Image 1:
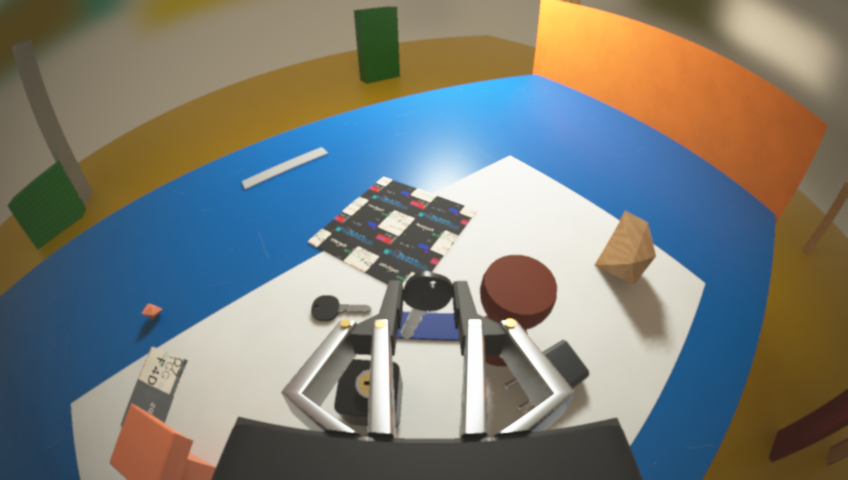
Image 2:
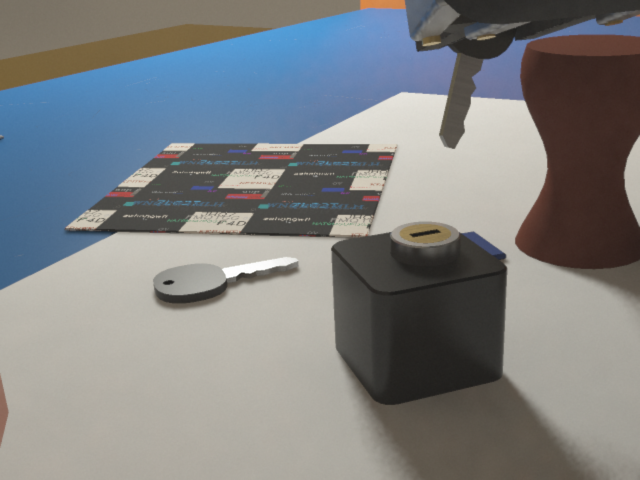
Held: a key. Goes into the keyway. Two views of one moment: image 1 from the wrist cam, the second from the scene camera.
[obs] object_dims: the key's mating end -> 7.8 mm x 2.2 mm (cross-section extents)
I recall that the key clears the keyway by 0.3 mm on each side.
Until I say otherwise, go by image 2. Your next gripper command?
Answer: Swing the key's top 12 degrees to the left and 18 degrees toward the viewer, pivoting on its bottom. Shift the key 6.6 mm to the left and 31.5 mm toward the viewer. Then push it straight in.
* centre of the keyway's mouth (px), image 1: (370, 383)
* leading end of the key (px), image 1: (405, 337)
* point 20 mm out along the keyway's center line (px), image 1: (365, 371)
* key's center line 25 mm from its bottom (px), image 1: (419, 310)
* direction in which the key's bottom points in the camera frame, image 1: [-0.32, 0.77, 0.55]
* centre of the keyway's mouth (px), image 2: (425, 233)
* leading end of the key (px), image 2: (449, 148)
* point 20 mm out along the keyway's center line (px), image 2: (425, 161)
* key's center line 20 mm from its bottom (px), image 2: (465, 80)
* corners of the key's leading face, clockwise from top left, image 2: (444, 147), (448, 147), (454, 149), (451, 148)
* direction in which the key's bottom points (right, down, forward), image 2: [-0.21, 0.97, 0.10]
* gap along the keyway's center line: 14.6 mm
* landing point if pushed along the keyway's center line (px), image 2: (449, 194)
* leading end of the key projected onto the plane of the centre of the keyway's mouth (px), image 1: (407, 347)
